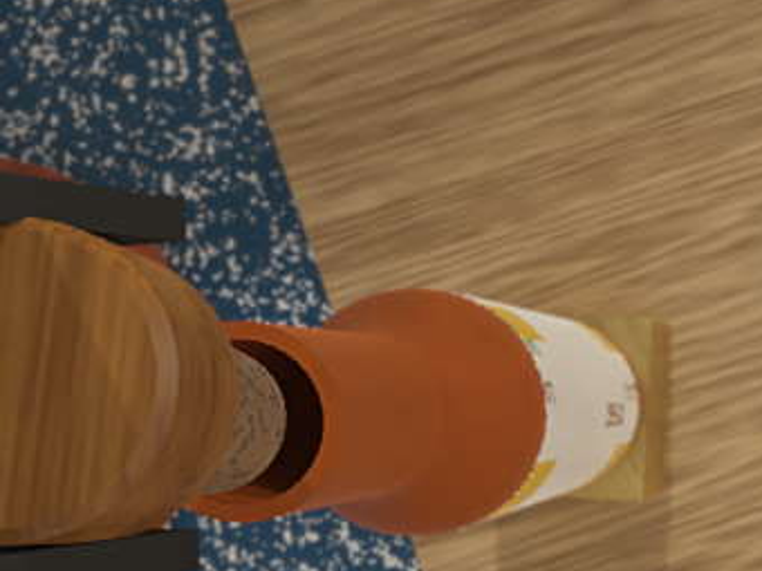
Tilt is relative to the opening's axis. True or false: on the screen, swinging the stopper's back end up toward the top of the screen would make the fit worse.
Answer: True
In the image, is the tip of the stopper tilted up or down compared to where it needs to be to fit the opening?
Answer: down
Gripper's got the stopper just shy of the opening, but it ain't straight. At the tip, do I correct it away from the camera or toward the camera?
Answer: Toward
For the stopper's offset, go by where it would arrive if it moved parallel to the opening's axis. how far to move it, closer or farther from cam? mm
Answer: farther, 1.7 mm
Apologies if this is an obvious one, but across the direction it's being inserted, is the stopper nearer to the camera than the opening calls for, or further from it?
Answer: nearer
